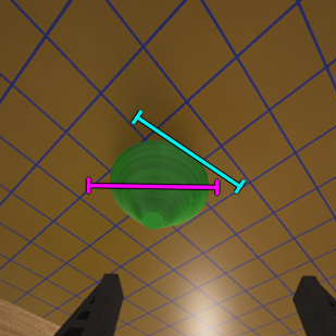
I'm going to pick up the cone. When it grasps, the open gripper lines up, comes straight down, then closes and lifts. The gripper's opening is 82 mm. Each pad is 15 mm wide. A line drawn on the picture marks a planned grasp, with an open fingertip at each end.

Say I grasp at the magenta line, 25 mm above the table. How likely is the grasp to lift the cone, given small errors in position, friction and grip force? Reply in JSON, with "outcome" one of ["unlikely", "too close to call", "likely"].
{"outcome": "unlikely"}
